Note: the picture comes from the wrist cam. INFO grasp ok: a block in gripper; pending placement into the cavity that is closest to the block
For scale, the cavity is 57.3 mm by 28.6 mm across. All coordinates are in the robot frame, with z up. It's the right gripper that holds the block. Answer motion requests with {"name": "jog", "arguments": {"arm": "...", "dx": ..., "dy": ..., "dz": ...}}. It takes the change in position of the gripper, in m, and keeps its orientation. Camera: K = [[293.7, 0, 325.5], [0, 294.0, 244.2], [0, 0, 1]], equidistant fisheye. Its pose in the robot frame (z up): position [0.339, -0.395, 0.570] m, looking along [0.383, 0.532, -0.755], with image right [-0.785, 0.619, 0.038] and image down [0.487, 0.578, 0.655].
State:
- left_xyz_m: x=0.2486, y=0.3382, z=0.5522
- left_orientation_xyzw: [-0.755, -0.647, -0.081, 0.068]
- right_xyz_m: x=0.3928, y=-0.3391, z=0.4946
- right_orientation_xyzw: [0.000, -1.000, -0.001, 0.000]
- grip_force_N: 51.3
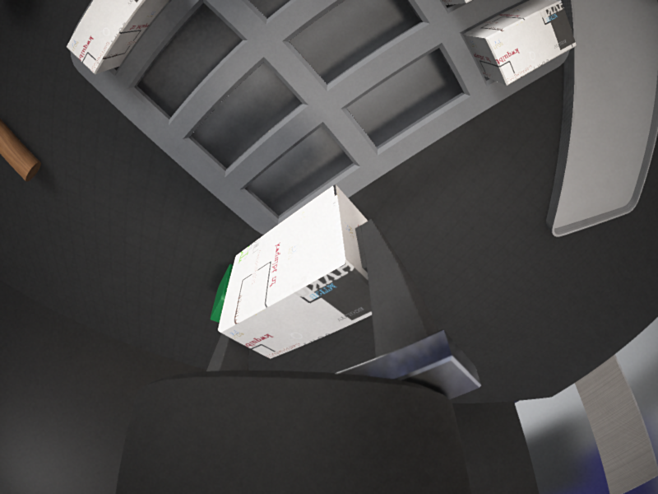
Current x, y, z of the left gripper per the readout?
x=0.2486, y=0.3382, z=0.5522
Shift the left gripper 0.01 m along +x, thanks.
{"name": "jog", "arguments": {"arm": "left", "dx": 0.0100, "dy": 0.0000, "dz": 0.0000}}
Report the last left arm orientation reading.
[-0.755, -0.647, -0.081, 0.068]
